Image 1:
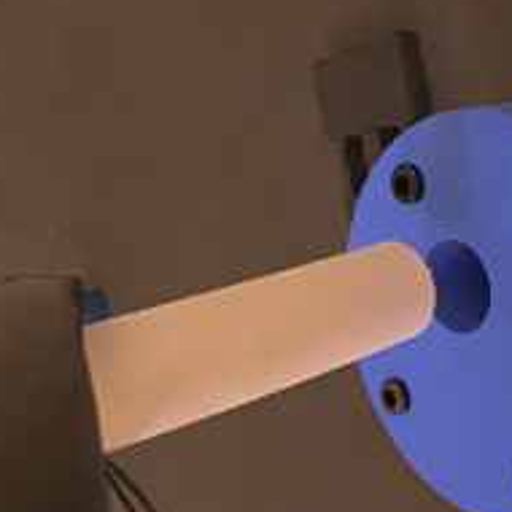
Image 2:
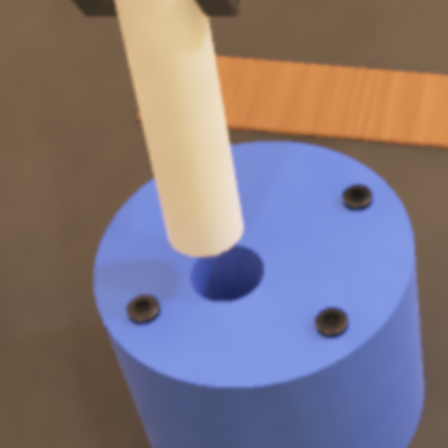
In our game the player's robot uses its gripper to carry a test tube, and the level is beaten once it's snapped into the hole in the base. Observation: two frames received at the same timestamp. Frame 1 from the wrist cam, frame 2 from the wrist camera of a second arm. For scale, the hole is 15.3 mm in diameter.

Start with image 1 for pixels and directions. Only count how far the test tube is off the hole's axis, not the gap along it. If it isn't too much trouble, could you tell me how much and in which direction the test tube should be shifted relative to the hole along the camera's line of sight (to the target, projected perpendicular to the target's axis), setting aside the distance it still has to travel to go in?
1 mm away from the camera
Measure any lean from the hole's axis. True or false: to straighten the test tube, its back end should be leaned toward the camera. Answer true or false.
false
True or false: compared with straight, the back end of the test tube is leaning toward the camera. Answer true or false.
true
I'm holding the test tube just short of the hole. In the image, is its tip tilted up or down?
Up
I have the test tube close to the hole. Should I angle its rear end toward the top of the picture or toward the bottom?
Top
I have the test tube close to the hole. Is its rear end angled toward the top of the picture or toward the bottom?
Bottom
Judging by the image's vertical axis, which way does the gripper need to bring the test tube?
Down
